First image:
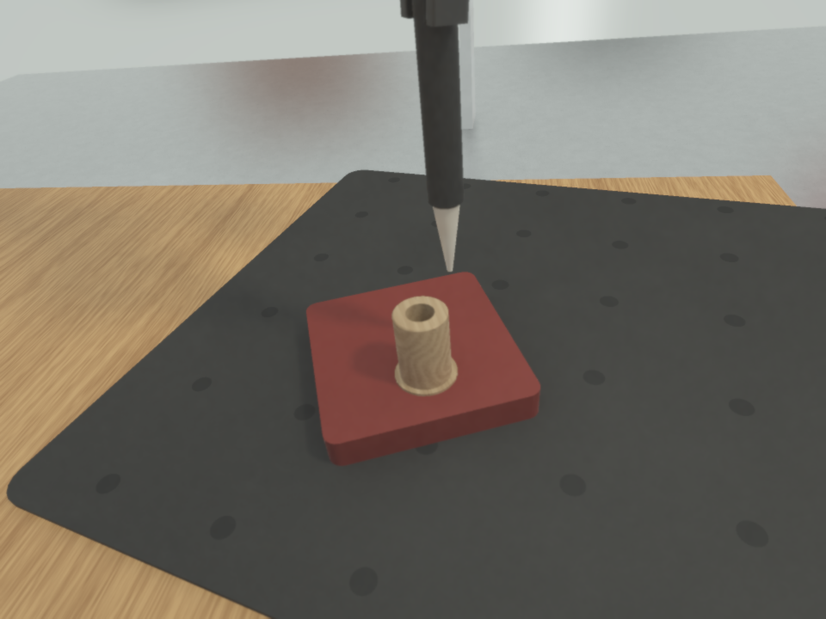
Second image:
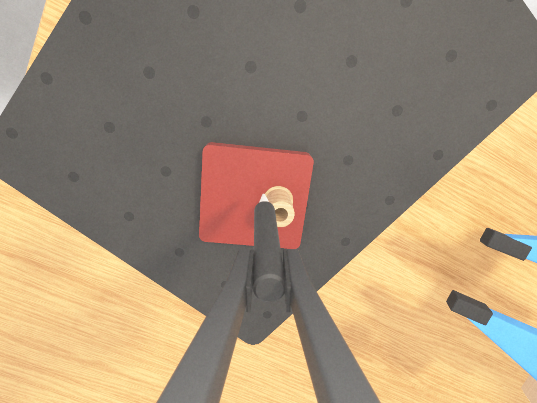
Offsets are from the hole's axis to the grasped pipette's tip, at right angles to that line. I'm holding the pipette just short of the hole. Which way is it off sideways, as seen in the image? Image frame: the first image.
Right.
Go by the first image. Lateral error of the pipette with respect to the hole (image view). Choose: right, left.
Right
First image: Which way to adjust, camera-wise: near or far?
Near.
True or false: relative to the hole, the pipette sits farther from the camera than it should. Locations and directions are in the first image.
True
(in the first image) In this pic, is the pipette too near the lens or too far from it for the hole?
Too far
